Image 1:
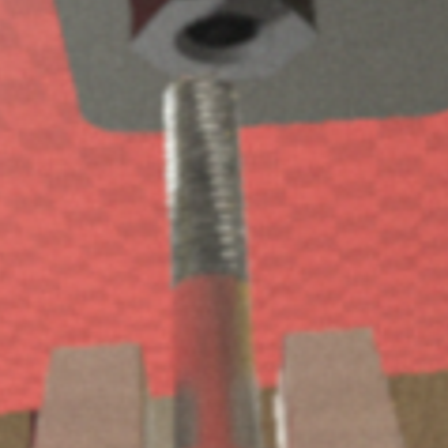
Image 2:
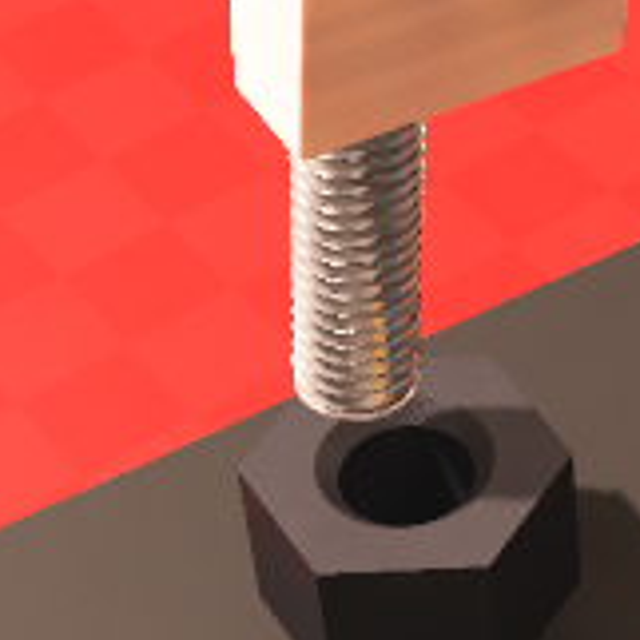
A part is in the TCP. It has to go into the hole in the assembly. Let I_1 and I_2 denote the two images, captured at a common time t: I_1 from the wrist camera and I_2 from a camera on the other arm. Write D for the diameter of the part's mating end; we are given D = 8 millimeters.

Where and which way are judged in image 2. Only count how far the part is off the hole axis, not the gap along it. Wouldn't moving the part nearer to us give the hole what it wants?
Yes
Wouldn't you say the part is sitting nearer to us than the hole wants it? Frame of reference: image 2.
No
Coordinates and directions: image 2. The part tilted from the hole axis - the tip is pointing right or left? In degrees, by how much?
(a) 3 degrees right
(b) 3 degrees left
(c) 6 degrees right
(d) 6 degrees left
d
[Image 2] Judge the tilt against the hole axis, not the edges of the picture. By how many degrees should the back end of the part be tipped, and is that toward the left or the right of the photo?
6°, toward the left.
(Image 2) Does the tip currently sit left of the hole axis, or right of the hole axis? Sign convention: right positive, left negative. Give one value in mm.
-2.4
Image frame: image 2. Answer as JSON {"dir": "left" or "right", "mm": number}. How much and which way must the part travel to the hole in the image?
{"dir": "right", "mm": 2.4}
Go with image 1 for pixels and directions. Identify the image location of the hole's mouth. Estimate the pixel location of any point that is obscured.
(224, 40)
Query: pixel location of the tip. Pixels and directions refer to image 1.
(201, 91)
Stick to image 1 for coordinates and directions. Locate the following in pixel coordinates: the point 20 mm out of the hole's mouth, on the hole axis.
(235, 210)
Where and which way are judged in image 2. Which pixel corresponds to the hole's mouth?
(404, 460)
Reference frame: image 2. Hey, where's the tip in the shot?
(356, 382)
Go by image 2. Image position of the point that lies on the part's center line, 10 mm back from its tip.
(356, 257)
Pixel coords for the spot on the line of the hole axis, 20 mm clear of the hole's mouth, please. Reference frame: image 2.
(376, 226)
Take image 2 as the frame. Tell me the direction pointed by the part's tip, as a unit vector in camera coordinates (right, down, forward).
[-0.06, 0.74, 0.67]
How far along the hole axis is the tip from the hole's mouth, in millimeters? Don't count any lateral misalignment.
5.5 mm
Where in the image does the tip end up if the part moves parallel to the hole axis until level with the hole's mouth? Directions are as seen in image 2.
(364, 443)
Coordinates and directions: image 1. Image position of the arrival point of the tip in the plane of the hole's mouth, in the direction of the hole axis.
(199, 47)
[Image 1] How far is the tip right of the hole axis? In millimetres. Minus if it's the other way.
-2.8
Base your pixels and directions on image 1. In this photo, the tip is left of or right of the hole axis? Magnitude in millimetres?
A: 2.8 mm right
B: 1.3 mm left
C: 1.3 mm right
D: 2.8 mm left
D
